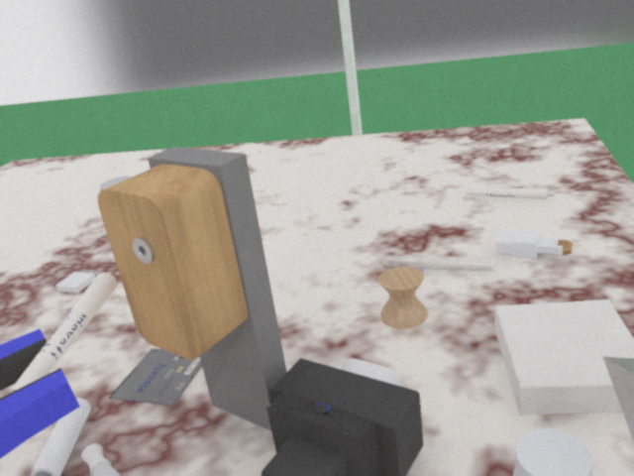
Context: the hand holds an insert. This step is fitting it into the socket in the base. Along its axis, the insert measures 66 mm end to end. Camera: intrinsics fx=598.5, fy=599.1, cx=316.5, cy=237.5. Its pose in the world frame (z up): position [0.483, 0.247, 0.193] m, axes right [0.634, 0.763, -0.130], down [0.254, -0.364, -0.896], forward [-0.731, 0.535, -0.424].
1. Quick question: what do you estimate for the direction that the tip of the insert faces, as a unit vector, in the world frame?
[-0.68, 0.73, 0.05]
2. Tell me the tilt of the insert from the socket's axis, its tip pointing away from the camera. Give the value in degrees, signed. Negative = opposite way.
24
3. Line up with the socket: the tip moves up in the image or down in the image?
up
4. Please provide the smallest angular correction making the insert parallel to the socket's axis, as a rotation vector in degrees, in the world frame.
[-3, -1, -28]
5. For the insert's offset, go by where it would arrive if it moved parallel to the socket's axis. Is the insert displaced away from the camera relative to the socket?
Yes
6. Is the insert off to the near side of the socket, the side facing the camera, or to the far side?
far
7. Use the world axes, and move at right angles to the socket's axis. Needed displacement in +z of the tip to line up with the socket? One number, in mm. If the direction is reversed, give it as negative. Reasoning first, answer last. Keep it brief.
Move down in the image ≈ -2.4 mm, along [0.44, 0.12, -0.89]
Move away from the camera ≈ -25.3 mm, along [-0.86, -0.23, -0.46]
z: -2.4 × -0.89 + -25.3 × -0.46 = 13.8 mm
=> 13.8
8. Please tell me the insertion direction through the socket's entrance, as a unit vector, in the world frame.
[-0.26, 0.97, 0.00]
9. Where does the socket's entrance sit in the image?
(141, 250)
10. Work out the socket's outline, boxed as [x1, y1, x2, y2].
[138, 245, 145, 256]
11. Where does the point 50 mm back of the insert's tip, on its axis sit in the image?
(46, 359)
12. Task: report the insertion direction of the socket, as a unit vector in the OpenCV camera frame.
[0.57, -0.42, 0.71]
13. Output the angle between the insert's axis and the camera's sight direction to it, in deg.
41°
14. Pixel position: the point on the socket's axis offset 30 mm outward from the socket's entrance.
(70, 290)
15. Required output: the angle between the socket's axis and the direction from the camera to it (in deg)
59°
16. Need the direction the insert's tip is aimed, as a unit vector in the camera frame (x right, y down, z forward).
[0.12, -0.48, 0.87]
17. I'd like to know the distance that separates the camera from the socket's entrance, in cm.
22.5 cm
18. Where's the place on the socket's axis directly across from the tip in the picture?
(138, 253)
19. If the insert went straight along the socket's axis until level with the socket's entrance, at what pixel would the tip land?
(115, 273)
